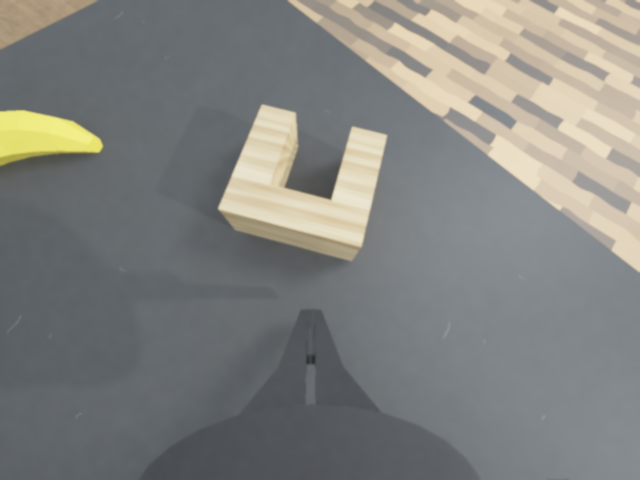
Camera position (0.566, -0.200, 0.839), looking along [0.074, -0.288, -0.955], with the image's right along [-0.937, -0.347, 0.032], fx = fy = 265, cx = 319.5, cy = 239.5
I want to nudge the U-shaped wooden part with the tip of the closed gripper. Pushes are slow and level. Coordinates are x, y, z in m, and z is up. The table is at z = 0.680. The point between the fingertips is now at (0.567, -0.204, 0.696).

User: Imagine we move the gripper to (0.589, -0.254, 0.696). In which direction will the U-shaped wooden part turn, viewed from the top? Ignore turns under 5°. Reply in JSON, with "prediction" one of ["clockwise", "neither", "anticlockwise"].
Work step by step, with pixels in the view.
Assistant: The push goes from (311, 313) to (306, 215).
In the view, it goes mostly up.
The center of mass is at (305, 191).
The push's line passes through the center of mass.
Pushing up, through the center of mass, slides it with almost no turn.
Answer: {"prediction": "neither"}
